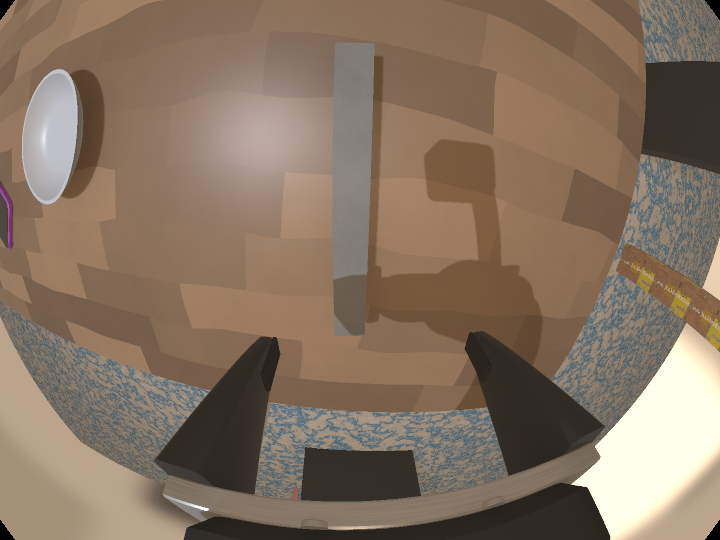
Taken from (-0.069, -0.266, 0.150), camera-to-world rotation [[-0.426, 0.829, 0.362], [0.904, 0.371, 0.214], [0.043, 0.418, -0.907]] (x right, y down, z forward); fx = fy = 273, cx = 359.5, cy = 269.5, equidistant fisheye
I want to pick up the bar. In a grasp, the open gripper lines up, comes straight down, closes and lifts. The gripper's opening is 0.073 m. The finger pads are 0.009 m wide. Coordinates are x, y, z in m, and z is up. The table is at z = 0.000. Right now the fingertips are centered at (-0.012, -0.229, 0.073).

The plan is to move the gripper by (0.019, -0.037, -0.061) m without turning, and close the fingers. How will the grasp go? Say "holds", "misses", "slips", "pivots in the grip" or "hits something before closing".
hits something before closing

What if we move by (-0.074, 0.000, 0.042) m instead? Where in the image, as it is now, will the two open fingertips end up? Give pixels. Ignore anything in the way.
(381, 150) and (665, 207)

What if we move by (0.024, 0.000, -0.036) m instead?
(280, 332) and (416, 330)

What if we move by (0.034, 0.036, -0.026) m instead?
(335, 378) and (462, 371)

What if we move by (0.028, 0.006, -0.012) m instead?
(281, 372) and (433, 369)

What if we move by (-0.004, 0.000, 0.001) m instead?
(281, 341) and (473, 335)

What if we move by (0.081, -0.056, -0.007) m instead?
(164, 391) and (277, 407)

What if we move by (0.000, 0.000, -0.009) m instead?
(283, 330) and (458, 326)

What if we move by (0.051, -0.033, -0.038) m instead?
(219, 341) and (340, 345)
